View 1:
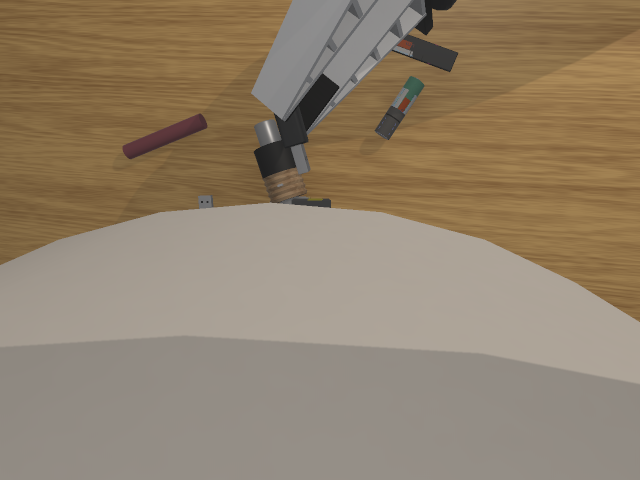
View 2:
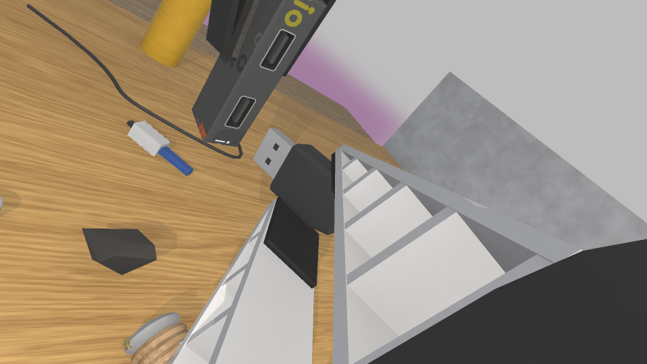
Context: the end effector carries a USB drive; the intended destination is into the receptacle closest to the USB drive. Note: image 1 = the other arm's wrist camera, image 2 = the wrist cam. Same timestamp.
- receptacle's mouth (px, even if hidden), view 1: [313, 204]
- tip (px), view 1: [304, 172]
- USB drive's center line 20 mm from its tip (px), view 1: [291, 126]
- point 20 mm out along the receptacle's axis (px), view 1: [313, 159]
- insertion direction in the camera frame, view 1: [0.00, 1.00, 0.04]
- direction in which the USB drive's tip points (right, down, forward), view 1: [0.27, 0.93, 0.23]
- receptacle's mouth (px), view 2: [240, 112]
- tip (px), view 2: [265, 143]
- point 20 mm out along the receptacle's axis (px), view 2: [259, 156]
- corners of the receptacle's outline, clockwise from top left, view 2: [242, 96], [255, 99], [238, 128], [225, 125]
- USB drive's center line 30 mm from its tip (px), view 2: [331, 203]
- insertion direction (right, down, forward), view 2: [-0.41, -0.75, 0.51]
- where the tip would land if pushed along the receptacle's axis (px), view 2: [251, 114]
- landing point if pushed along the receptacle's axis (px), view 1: [305, 204]
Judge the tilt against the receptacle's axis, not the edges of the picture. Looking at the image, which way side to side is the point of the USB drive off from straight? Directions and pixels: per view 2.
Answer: Left
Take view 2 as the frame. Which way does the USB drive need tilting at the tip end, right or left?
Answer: Right
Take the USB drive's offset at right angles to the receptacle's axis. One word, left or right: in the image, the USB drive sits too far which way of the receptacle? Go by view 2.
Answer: right
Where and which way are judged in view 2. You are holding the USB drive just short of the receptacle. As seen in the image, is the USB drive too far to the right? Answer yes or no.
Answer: Yes
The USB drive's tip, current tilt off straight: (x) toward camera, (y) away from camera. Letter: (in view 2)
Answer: x
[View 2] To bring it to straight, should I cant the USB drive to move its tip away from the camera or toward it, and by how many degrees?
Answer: Tip away from the camera, 4°
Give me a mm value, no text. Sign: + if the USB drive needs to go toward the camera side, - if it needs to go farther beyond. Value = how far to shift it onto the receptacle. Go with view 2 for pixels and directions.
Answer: 3
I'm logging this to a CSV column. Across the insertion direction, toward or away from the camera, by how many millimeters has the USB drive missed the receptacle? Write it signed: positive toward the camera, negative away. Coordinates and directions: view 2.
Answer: -3
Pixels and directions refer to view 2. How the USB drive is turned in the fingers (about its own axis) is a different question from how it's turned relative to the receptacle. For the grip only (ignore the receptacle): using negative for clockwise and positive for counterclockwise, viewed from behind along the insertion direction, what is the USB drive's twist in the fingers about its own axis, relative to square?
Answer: 11°
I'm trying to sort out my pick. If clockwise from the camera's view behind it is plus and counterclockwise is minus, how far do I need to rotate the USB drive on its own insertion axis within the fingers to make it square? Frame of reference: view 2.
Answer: 11°
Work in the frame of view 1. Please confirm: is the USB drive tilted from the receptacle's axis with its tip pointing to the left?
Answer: no
